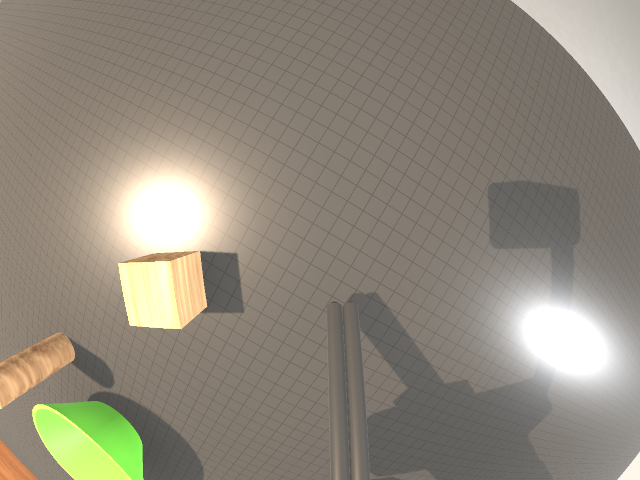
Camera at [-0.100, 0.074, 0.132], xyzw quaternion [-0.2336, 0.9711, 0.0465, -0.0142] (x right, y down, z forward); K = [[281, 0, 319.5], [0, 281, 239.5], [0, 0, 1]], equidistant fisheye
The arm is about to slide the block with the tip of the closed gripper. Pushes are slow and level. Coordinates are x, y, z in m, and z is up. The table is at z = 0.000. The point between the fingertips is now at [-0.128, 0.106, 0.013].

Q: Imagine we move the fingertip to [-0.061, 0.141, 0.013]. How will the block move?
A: It slides, and turns clockwise by about 25° (seen from above).

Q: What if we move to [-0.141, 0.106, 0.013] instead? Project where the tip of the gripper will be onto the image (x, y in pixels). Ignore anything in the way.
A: [366, 317]

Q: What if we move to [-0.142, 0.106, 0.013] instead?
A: [369, 318]

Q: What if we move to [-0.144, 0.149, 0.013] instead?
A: [327, 390]

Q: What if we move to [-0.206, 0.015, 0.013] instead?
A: [542, 211]
